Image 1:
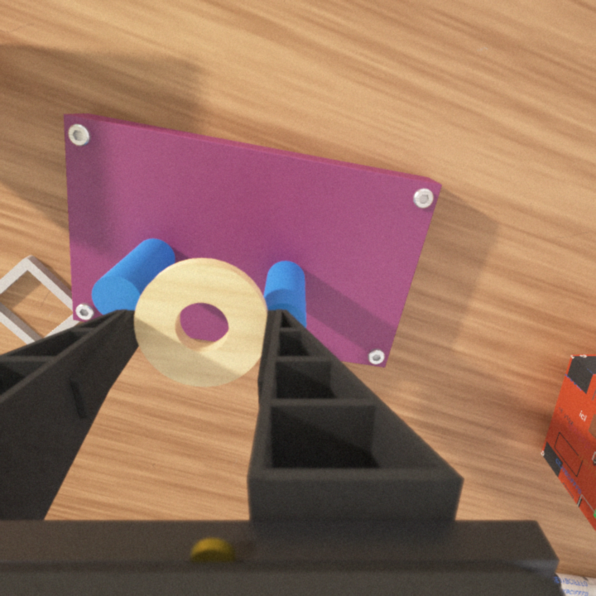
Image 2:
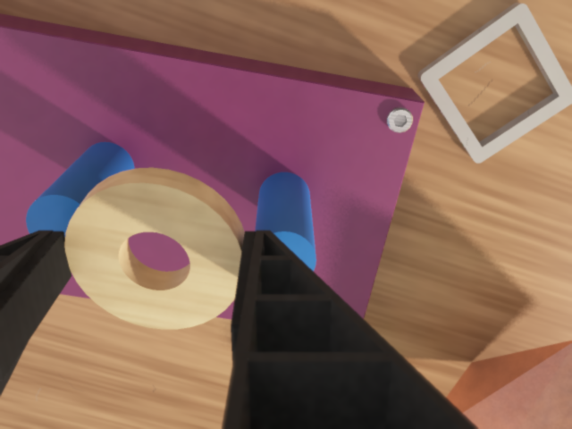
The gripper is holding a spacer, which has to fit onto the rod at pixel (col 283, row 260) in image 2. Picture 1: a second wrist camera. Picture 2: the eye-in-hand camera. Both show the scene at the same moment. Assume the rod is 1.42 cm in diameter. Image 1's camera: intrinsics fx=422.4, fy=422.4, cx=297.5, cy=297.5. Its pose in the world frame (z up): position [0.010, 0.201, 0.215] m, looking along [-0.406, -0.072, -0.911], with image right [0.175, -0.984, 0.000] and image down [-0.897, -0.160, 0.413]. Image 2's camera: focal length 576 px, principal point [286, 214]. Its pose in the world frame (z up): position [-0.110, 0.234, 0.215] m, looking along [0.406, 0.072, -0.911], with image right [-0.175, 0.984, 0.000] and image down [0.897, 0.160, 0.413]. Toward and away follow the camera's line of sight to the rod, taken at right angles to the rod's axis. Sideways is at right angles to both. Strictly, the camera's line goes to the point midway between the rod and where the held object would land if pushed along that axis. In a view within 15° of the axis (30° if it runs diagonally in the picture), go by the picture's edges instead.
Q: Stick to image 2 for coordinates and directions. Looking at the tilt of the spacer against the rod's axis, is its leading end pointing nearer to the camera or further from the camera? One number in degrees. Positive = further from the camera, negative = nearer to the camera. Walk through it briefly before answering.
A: Leading end at [162, 243]
10 mm back along its center line: [150, 272]
If it were straight, that would be at [152, 267]
The difference has a component of 5.8 px further from the camera
At about 4.36 px/mm, that's 5.8 / 4.36 = 1.3 mm
Its back end leans asin(1.3 / 10) = 7° that way, so its leading end points nearer to the camera
Answer: -7

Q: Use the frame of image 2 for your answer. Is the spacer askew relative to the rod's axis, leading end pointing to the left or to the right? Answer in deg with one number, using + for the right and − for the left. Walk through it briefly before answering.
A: Leading end at [162, 243]
10 mm back along its center line: [150, 272]
If it were straight, that would be at [152, 267]
The difference has a component of 1.7 px to the left
At about 5.15 px/mm, that's 1.7 / 5.15 = 0.3 mm
Its back end leans asin(0.3 / 10) = 2° that way, so its leading end points to the right
Answer: 2
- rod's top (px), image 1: [116, 298]
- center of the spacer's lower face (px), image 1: [205, 319]
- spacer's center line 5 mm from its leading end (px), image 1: [202, 325]
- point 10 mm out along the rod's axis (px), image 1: [102, 314]
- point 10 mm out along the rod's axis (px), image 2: [283, 284]
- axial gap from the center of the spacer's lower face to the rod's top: 2.6 mm
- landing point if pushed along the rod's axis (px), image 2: [164, 238]
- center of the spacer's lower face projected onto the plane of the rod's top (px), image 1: [207, 315]
